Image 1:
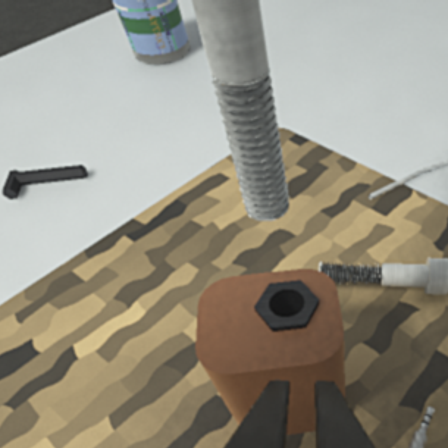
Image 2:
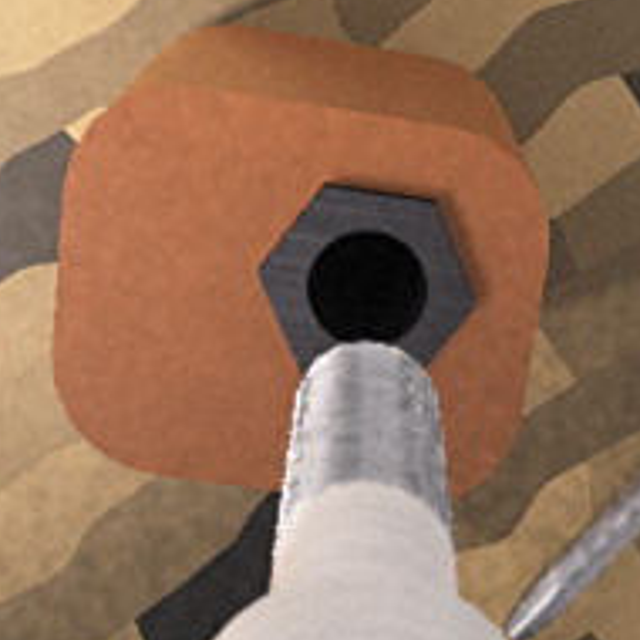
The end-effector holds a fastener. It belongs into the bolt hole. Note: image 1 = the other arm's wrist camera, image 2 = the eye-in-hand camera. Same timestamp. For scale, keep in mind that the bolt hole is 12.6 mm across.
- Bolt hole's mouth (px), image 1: (286, 302)
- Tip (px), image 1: (267, 207)
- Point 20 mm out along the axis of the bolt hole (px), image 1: (278, 262)
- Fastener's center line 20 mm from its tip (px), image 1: (253, 134)
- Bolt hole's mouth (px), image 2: (367, 289)
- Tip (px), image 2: (367, 409)
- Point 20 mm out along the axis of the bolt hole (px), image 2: (366, 341)
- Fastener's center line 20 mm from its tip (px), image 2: (366, 493)
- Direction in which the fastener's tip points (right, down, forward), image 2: [-0.08, -0.37, 0.92]
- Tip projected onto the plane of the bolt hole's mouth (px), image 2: (370, 289)
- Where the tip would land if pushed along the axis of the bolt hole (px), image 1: (287, 302)

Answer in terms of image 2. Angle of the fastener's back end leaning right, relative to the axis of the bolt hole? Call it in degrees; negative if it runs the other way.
0

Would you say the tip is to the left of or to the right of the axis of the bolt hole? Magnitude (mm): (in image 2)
Right, 0.3 mm
